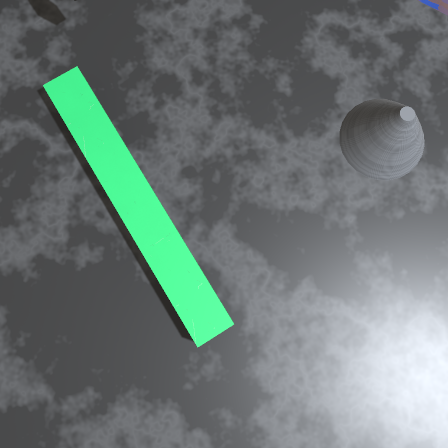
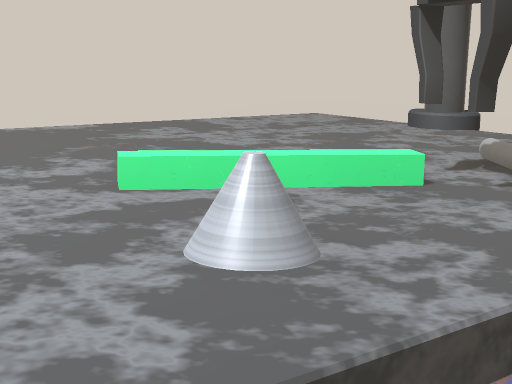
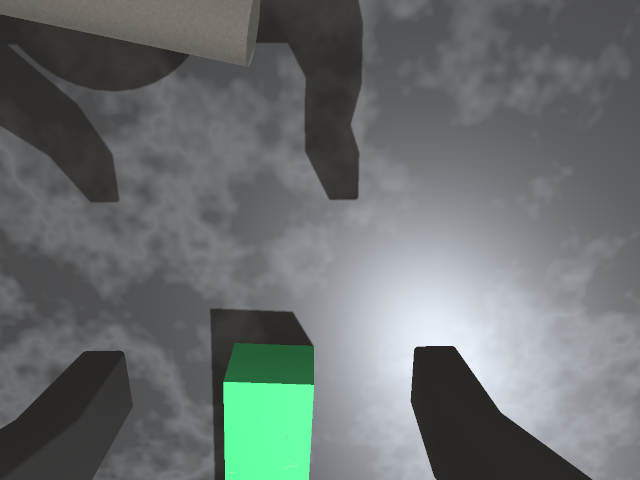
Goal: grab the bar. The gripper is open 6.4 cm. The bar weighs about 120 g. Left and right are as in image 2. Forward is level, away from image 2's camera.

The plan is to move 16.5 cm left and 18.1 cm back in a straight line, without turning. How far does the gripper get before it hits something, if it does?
All the way
